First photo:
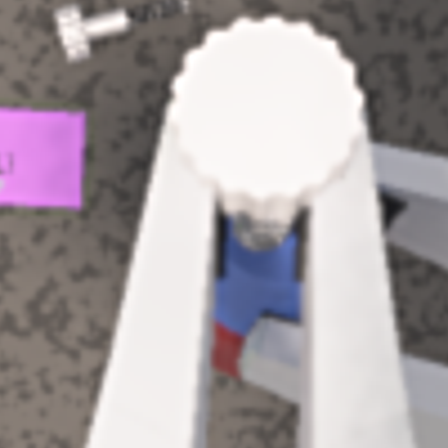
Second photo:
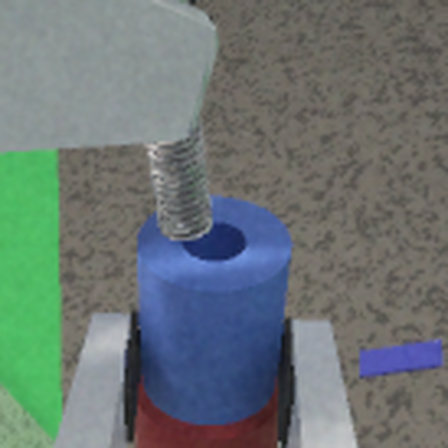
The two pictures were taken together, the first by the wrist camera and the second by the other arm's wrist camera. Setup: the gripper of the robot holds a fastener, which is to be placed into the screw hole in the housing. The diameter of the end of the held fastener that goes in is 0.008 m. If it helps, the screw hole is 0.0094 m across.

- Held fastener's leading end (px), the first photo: [261, 224]
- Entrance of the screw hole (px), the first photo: [284, 203]
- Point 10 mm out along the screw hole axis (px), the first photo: [293, 174]
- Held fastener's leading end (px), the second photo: [186, 226]
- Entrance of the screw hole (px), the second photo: [214, 241]
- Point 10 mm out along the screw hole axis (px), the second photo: [216, 181]
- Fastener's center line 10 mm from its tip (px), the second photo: [178, 165]
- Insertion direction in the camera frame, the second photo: [0.00, 0.69, 0.72]
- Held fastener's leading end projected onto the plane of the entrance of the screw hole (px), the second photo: [186, 231]
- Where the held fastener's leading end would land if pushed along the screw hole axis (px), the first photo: [261, 226]
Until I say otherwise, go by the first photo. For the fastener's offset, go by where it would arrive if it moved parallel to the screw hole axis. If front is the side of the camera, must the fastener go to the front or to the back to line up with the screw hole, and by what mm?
To the back, 4.1 mm.
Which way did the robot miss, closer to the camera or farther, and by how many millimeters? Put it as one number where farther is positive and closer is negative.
-4.1 mm
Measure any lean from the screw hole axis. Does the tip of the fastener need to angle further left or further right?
Further left
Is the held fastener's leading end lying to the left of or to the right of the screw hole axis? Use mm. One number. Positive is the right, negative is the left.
-2.2
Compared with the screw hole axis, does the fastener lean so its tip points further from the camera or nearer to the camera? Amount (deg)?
Further, 7°
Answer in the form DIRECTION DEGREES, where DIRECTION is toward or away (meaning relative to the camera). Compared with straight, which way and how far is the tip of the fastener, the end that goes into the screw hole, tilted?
away 7
